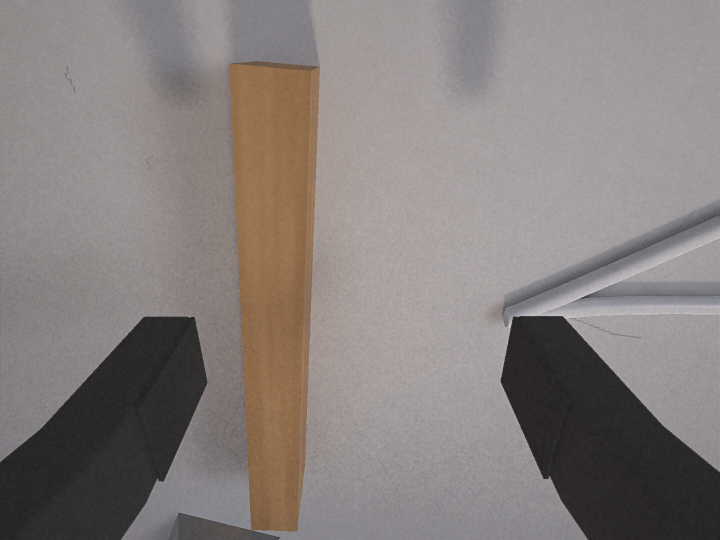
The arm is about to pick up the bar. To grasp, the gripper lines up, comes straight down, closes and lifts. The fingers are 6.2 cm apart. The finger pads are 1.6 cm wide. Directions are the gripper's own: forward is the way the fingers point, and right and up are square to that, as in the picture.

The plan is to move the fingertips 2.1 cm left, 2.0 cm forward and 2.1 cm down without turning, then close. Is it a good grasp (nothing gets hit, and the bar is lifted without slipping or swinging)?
No

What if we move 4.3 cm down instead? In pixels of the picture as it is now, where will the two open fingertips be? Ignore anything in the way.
[229, 492] and [478, 491]

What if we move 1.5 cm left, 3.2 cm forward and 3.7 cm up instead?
[155, 136] and [422, 137]

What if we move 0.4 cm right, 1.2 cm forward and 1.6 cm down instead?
[245, 374] and [498, 373]

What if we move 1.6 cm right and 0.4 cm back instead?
[279, 362] and [593, 361]
